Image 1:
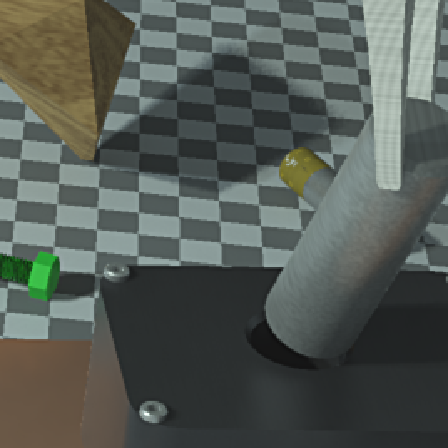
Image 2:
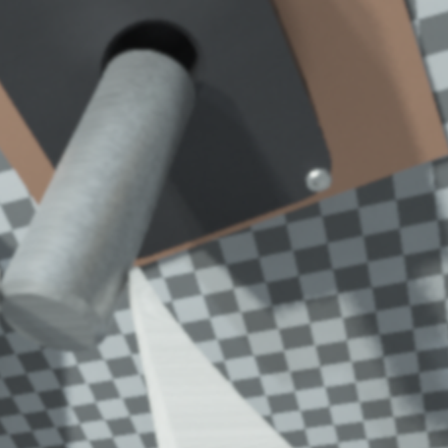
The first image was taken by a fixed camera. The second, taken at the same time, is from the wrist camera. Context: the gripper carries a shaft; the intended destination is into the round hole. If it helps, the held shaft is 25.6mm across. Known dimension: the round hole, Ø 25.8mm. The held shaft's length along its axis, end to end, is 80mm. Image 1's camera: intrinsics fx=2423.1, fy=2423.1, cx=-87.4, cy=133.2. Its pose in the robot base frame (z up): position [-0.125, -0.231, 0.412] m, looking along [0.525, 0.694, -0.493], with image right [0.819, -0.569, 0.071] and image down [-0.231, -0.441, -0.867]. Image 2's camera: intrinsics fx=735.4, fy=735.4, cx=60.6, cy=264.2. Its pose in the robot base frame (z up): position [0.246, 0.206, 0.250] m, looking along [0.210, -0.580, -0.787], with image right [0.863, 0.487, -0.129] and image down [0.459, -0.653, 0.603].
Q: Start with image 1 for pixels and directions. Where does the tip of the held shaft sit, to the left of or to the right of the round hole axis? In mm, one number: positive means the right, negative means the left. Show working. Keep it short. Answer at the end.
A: Leading end at (308,322), round hole at (299,338)
Gap along the axis ≈ 5.7 mm
Pushed straight in, it lands at (305,340)
Its miss has a component of 6.3 px to the right
Scale that way ≈ 3.81 px/mm
Offset = 6.3 / 3.81 = 1.7 mm
Final answer: 1.7
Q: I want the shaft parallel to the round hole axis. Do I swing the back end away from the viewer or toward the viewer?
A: away
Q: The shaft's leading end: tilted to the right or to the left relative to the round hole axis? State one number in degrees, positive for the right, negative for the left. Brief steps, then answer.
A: Leading end at (308,322)
50 mm back along its center line: (377,207)
If it were straight, that would be at (338,160)
The difference has a component of 46.7 px to the right
At about 4.03 px/mm, that's 46.7 / 4.03 = 11.6 mm
Its back end leans asin(11.6 / 50) = 13° that way, so its leading end points to the left
Final answer: -13
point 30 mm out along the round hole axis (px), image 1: (316,243)
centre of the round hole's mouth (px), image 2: (152,71)
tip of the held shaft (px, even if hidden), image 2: (150,85)
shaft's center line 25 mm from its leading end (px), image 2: (123,148)
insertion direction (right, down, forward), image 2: [0.13, -0.60, 0.79]
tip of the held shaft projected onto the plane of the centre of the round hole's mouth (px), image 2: (151,77)
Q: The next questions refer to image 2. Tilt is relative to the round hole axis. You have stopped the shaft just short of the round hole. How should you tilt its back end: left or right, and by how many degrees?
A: Right, 13°
